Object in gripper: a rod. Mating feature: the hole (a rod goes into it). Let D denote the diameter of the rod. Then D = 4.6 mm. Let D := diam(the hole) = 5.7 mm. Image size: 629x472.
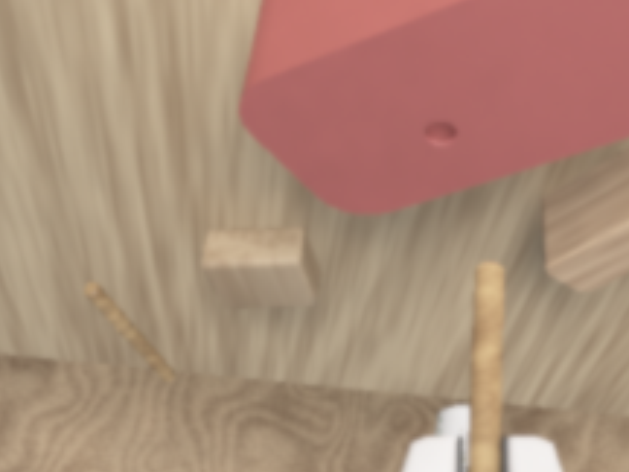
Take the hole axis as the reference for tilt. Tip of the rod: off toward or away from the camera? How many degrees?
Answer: Away, 3°
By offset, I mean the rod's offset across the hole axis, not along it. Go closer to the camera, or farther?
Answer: Farther.
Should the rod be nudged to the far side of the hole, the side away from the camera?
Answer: Yes
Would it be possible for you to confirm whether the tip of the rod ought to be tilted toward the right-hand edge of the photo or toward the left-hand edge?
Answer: It ought to be tilted toward the left-hand edge.
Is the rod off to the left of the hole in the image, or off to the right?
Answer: It's off to the right.
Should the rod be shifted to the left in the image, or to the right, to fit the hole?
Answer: It should be shifted to the left.
